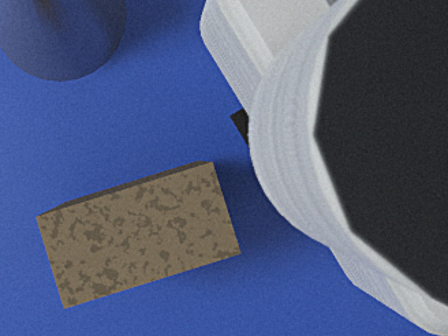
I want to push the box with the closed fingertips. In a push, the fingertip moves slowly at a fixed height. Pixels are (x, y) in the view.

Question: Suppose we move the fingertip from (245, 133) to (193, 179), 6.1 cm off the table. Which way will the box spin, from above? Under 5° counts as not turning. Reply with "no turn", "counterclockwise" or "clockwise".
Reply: no turn
